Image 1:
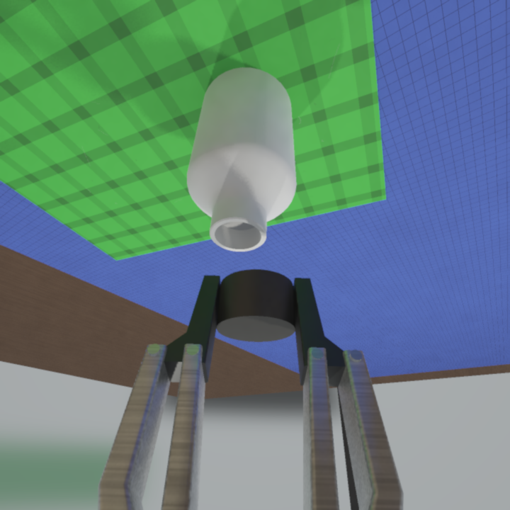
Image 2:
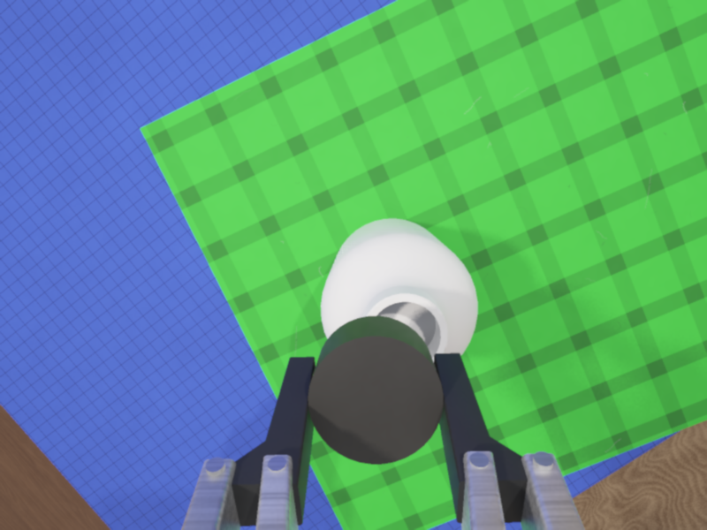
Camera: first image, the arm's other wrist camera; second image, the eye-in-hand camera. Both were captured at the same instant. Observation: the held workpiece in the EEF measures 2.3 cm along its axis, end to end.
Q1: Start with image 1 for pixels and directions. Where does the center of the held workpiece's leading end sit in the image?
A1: (256, 286)
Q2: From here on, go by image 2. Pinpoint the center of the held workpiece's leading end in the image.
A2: (374, 372)
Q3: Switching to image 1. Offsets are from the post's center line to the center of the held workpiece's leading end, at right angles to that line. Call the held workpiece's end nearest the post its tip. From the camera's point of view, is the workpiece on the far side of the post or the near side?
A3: The near side
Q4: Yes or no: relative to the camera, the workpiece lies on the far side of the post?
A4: No
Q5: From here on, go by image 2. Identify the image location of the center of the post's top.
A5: (404, 336)
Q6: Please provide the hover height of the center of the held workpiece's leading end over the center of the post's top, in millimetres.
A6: 33.6 mm
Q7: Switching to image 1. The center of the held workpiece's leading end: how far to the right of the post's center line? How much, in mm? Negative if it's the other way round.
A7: 12.0
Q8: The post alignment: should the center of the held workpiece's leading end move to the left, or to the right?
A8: left
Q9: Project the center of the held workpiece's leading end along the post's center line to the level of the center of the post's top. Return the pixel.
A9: (258, 235)
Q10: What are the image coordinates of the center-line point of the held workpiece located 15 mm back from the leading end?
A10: (256, 313)
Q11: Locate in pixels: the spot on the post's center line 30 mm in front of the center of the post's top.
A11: (234, 281)
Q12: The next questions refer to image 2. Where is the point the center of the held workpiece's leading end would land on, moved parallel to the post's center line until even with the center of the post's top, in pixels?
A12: (373, 341)
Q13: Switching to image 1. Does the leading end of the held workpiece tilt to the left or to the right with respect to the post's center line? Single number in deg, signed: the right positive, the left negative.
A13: -0.3
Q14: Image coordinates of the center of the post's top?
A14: (238, 236)
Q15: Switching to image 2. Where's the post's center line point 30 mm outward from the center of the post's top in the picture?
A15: (411, 363)
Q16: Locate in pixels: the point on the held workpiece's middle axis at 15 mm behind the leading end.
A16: (375, 390)
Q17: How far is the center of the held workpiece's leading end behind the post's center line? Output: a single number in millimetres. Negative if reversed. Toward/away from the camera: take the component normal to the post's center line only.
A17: 0.3
